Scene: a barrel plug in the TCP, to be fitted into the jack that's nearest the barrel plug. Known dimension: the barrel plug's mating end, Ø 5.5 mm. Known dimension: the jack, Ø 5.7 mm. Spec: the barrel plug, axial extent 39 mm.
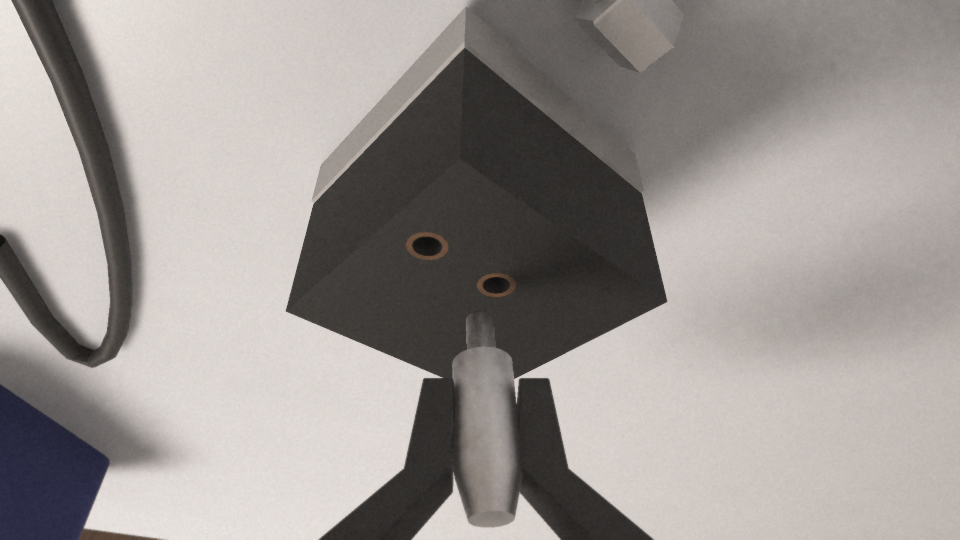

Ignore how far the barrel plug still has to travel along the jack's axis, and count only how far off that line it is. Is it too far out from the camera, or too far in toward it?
Too far out from the camera, 1 mm.
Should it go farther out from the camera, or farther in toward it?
Farther in toward the camera, 1 mm.
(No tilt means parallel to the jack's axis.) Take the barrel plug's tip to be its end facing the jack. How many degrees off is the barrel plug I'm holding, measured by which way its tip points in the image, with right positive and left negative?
-3°
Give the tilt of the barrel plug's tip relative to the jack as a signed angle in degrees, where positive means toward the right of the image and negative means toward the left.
-3°
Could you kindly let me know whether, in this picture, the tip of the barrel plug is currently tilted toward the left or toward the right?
The tip is tilted toward the left.
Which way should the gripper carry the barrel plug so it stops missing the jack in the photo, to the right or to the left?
It should carry it to the right.
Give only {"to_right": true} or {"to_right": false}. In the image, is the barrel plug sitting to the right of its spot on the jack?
{"to_right": false}
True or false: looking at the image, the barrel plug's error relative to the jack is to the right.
False
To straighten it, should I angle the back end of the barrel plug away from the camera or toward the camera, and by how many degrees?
Away from the camera, 3 degrees
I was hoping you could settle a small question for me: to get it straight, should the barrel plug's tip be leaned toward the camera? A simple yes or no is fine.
Yes
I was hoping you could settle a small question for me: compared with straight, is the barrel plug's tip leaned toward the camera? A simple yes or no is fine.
No
